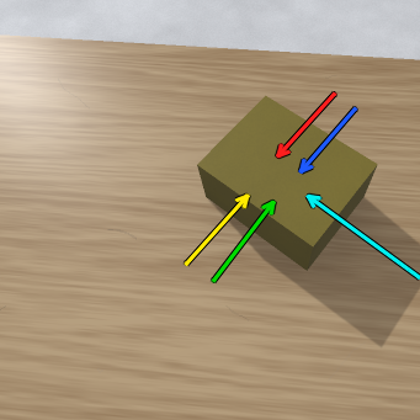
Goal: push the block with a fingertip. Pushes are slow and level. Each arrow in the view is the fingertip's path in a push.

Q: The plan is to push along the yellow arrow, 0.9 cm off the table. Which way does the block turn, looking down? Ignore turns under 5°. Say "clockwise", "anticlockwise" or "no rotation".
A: clockwise
